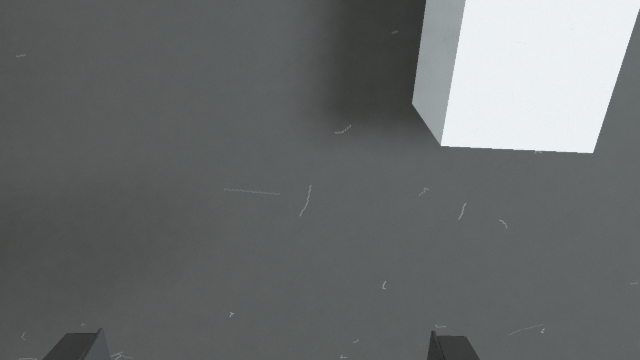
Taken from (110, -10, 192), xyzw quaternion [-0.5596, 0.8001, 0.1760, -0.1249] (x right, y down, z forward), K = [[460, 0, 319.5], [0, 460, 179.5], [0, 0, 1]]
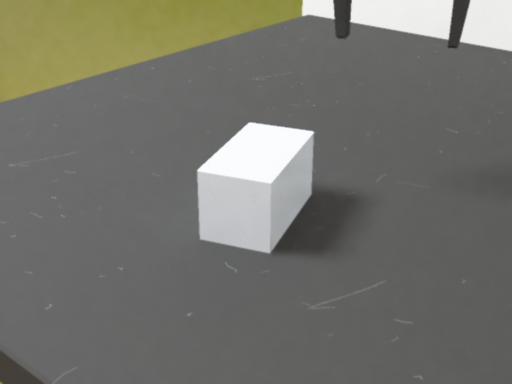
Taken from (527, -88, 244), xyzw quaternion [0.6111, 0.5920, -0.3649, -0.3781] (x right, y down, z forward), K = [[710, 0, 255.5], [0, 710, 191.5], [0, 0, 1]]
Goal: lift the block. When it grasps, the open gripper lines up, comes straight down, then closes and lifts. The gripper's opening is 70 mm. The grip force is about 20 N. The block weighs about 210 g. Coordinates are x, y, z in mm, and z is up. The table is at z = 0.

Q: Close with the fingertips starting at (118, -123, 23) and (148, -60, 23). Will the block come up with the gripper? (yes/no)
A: no
